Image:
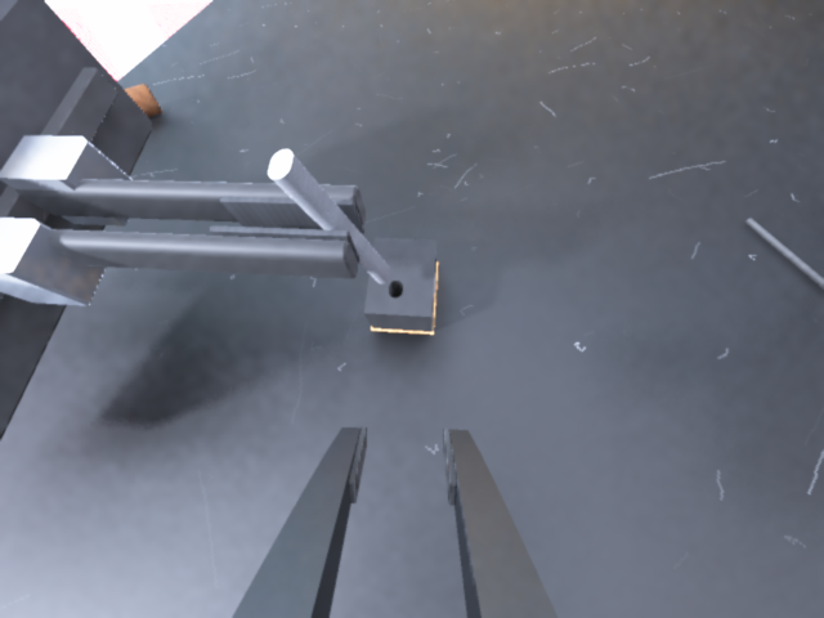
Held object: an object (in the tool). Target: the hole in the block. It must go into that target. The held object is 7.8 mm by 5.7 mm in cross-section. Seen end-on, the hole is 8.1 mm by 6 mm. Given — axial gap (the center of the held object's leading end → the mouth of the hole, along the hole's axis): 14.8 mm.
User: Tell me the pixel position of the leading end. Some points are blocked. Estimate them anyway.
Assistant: (383, 274)
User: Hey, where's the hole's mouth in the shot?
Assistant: (395, 289)
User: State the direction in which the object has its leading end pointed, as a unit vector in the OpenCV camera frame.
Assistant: [0.30, 0.33, 0.90]
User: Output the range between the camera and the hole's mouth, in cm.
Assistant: 14.3 cm
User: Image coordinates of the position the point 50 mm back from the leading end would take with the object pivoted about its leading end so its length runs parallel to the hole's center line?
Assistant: (353, 182)
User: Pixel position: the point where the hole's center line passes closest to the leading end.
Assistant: (391, 273)
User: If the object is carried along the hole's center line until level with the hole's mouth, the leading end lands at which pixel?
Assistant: (388, 290)
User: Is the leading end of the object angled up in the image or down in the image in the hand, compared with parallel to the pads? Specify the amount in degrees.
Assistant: up, 3 deg
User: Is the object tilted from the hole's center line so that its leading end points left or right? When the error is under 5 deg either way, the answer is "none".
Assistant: right
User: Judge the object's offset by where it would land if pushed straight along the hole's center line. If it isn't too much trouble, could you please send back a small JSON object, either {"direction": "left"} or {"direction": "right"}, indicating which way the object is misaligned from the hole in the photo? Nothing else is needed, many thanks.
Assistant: {"direction": "left"}
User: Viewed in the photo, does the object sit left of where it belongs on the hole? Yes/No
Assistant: Yes
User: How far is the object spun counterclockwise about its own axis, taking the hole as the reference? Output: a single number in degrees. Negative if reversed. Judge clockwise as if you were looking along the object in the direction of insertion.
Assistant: 0
